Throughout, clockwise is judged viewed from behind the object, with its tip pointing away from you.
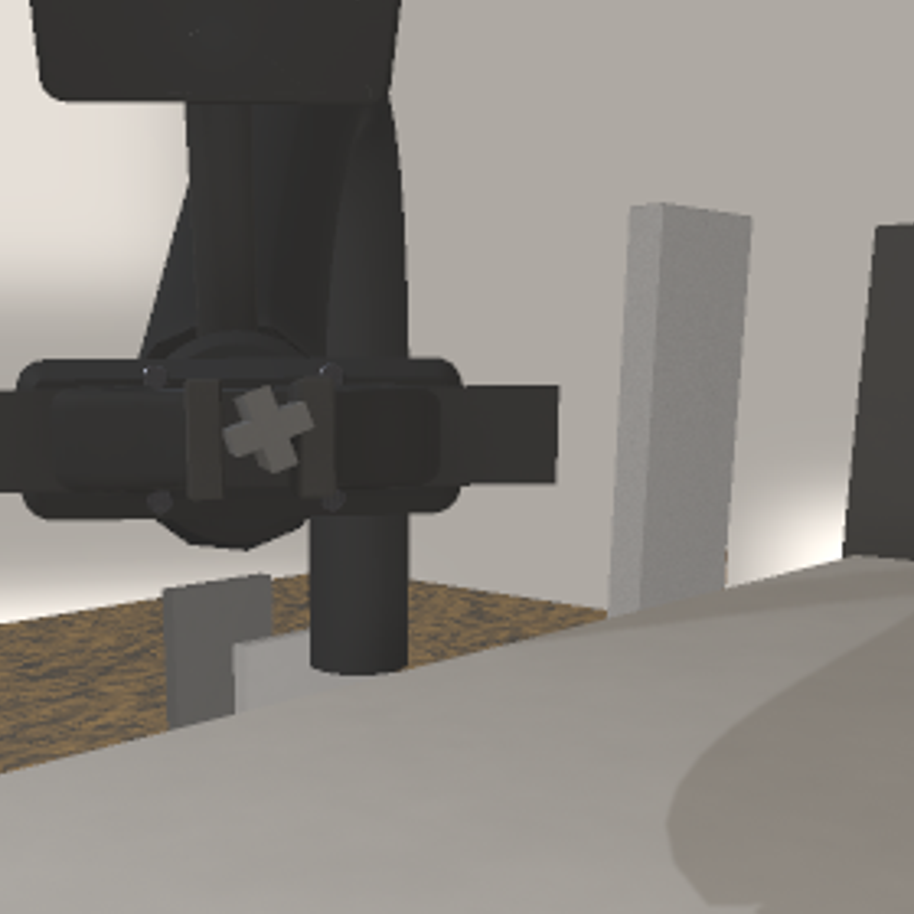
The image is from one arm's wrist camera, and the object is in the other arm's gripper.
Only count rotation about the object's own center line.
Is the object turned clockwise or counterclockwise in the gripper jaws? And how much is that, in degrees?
clockwise, 20°
